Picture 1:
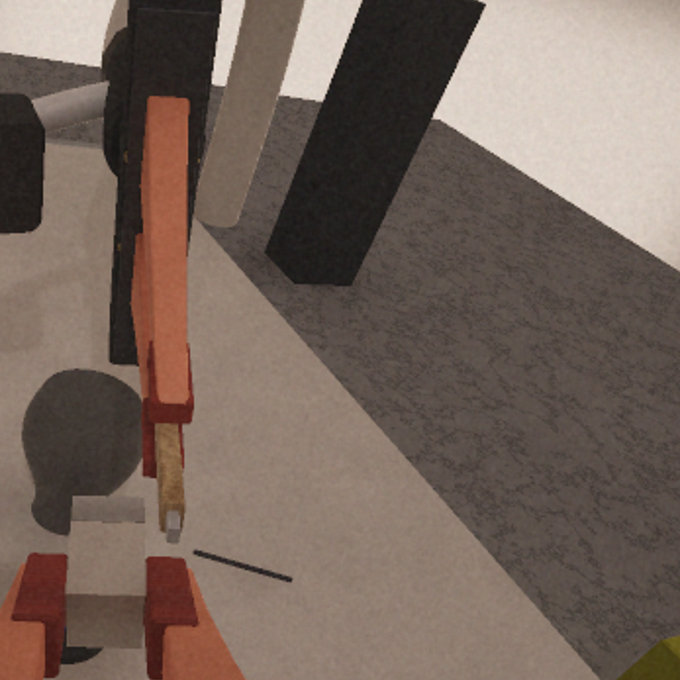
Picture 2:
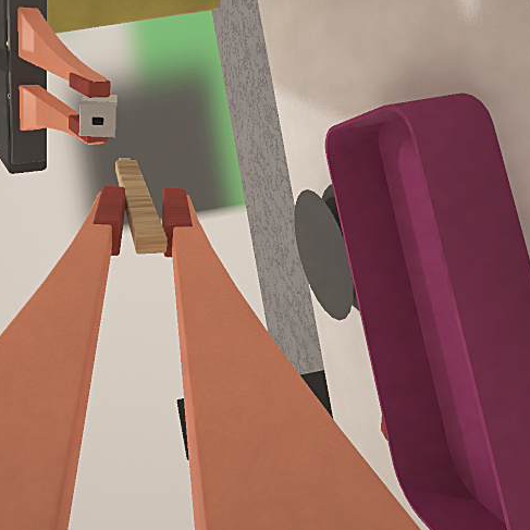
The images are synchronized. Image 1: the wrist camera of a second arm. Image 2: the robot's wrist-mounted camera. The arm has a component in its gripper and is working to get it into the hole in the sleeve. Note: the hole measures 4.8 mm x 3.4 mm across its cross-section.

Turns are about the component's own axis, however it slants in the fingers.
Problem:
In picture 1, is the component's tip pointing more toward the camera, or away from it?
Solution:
toward
